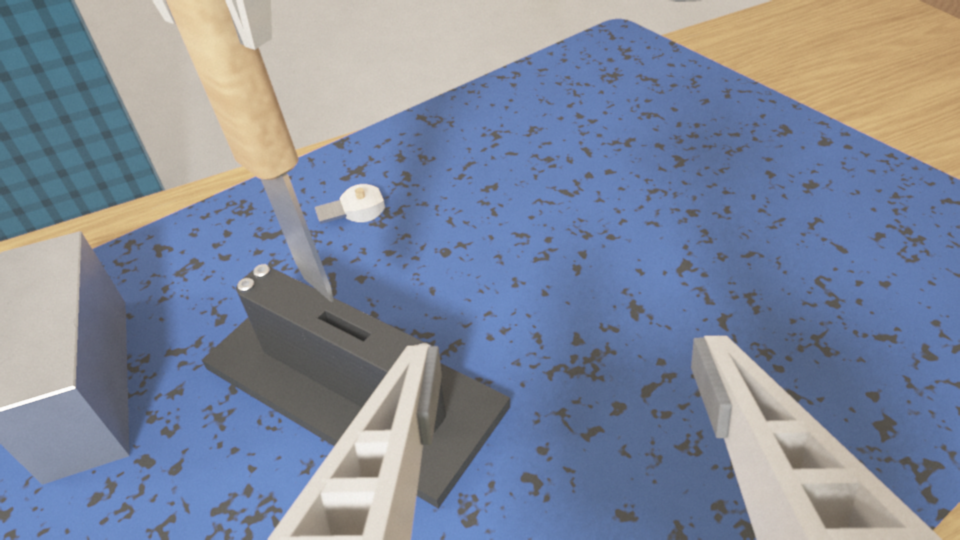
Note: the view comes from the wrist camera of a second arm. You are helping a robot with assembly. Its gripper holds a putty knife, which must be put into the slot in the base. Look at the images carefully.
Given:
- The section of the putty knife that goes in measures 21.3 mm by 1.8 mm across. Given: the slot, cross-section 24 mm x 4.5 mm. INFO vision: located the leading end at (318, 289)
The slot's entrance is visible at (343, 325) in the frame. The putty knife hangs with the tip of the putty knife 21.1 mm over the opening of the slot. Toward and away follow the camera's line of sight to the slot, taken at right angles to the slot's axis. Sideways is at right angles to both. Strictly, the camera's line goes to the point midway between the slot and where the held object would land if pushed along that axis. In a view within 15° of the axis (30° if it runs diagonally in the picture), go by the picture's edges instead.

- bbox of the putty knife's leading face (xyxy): [304, 277, 333, 302]
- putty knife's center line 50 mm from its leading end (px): (275, 181)
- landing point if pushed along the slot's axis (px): (330, 326)
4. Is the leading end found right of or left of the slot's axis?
left
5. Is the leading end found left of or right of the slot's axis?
left
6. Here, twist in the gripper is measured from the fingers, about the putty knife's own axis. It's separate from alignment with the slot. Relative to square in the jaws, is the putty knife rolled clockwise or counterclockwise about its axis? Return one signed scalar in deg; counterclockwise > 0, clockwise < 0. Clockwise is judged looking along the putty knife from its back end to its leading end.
-14.5
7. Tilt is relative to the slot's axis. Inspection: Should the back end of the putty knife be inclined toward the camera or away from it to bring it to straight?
The back end should be inclined 3.7° toward the camera.
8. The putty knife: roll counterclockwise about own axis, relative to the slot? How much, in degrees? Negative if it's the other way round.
-14.5
